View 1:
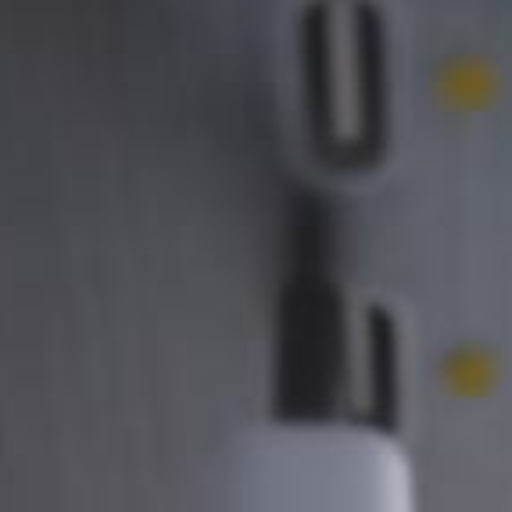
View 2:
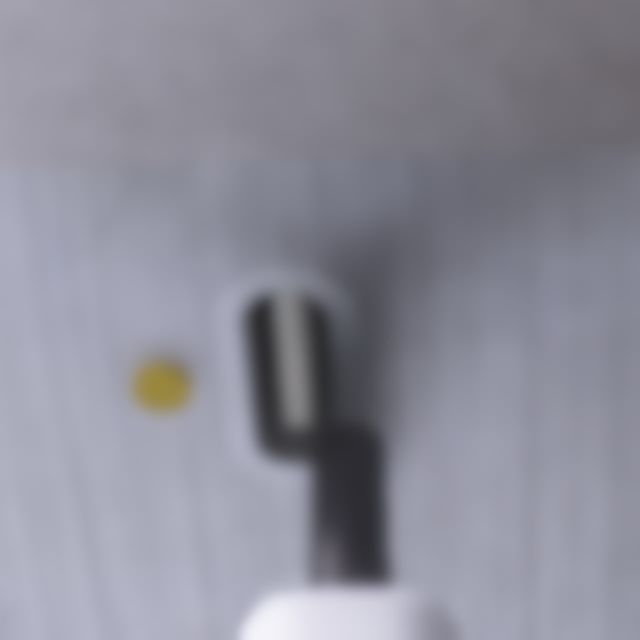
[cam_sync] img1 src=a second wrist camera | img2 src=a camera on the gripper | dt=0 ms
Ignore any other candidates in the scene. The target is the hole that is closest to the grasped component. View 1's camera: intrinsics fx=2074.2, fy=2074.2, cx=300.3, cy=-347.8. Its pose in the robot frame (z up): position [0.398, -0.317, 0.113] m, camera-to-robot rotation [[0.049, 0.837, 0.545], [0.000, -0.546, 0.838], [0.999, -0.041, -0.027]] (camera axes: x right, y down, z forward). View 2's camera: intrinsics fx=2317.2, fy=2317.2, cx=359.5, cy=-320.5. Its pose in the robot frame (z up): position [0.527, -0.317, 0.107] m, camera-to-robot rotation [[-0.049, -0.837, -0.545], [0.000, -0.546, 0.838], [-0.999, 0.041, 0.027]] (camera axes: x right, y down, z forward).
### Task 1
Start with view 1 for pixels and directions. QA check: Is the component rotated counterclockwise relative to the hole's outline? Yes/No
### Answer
No
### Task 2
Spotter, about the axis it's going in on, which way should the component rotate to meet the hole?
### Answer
Counterclockwise
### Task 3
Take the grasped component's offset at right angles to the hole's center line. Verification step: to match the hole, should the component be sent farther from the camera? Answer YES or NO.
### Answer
YES
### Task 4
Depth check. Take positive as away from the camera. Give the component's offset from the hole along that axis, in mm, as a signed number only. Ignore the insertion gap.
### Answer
-3.9
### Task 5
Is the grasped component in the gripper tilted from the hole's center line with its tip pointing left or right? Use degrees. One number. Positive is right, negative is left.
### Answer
1
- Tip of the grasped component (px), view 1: (310, 347)
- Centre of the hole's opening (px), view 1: (359, 375)
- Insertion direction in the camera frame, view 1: [0.00, -0.55, 0.84]
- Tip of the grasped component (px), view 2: (349, 499)
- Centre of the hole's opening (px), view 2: (291, 379)
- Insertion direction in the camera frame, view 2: [0.00, -0.55, 0.84]
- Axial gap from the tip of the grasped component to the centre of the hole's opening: 1.7 mm
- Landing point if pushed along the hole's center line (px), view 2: (349, 455)
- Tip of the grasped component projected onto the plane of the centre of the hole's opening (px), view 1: (310, 308)
